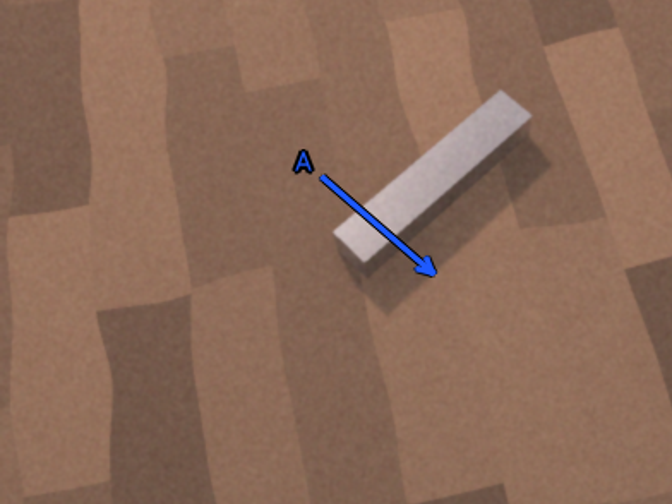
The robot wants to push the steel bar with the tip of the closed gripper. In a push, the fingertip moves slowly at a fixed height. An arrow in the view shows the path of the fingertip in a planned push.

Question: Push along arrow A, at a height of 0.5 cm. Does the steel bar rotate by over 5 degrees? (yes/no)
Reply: yes
